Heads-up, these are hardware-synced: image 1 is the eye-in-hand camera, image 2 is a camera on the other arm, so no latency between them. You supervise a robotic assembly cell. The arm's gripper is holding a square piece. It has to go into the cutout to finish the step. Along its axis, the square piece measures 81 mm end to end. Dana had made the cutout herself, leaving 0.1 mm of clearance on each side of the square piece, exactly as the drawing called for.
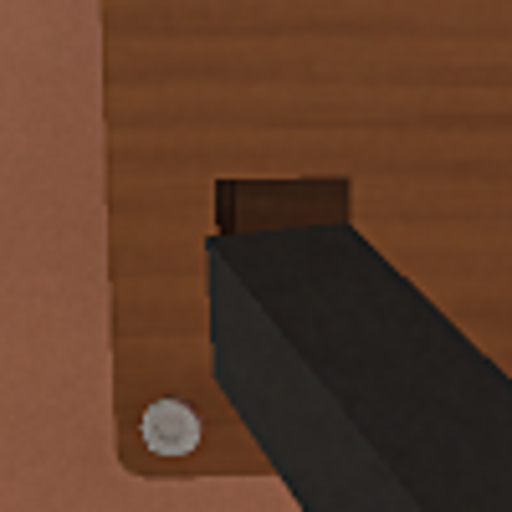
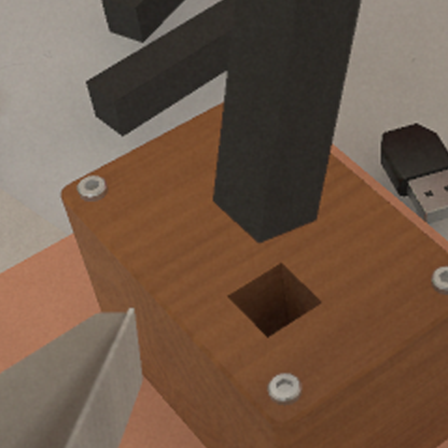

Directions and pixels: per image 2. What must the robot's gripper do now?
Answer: Tilt the square piece's rear end 13° left and 7° closer to the camera, pivoting on its leading end. Shift the square piece 0.0007 m closer to the camera. Then guide it straight in.

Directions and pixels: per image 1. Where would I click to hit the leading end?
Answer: [280, 299]

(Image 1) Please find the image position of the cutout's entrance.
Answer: [284, 243]

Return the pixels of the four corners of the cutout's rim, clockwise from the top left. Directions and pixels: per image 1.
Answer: [215, 178], [351, 177], [352, 308], [218, 309]

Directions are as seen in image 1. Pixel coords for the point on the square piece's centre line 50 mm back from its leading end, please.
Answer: [448, 503]

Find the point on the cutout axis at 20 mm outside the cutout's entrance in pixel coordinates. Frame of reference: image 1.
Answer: [274, 300]

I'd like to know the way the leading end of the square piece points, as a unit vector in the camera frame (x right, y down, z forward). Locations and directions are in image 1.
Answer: [-0.30, -0.41, 0.86]

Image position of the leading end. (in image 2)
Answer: [264, 211]

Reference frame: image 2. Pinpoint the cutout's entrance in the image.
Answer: [274, 299]

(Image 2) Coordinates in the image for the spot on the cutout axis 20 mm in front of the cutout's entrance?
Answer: [264, 220]

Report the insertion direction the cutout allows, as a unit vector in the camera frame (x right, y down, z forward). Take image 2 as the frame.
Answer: [0.01, 0.57, 0.82]

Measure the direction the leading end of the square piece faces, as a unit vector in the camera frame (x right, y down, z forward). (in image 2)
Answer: [-0.20, 0.68, 0.71]

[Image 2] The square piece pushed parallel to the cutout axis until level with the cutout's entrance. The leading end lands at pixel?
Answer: [275, 296]

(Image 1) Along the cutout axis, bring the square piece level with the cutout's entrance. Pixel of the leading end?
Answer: [290, 238]

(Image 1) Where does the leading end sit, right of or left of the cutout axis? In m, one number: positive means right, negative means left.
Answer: 0.0006

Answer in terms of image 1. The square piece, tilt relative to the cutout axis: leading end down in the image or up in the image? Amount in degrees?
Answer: Up, 1°
